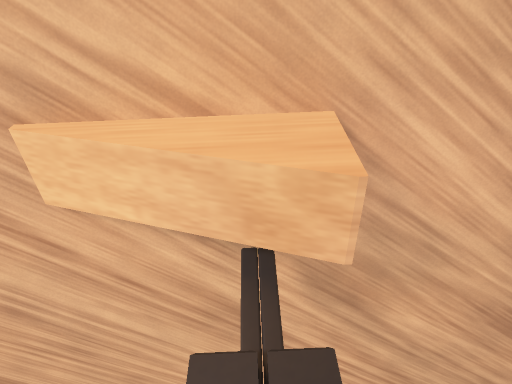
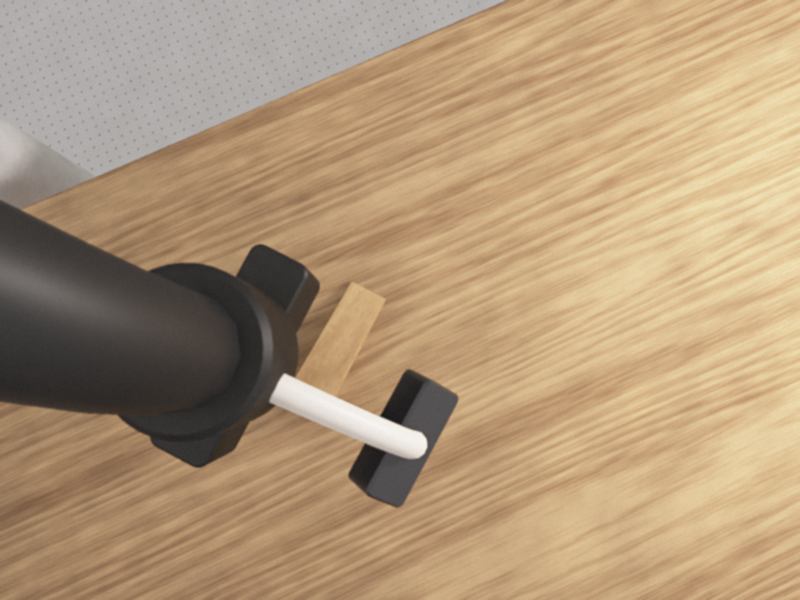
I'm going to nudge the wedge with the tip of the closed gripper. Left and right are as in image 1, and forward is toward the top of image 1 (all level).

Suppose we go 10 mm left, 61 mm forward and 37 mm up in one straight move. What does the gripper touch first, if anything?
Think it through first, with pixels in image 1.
Path of the gripper's tip: (258, 260) to (198, 165)
Height above the table: 16 mm to 53 mm
After 13 mm, a finger hits the wedge at (254, 236).
Answer: The wedge
